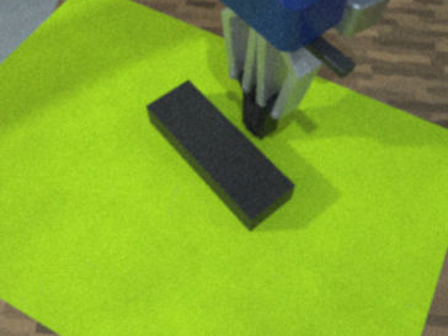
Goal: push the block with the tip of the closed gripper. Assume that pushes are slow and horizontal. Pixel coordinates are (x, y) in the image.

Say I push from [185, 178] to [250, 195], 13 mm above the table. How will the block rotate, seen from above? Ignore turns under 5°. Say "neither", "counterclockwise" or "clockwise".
counterclockwise

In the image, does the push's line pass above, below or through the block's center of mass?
Below it

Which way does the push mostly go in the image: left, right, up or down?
right
